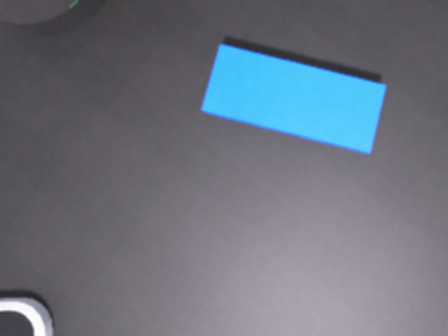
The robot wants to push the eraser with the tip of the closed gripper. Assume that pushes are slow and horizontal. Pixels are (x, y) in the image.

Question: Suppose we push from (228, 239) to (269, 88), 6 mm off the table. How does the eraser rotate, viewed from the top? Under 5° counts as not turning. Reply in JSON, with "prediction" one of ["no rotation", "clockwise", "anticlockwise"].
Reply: {"prediction": "clockwise"}
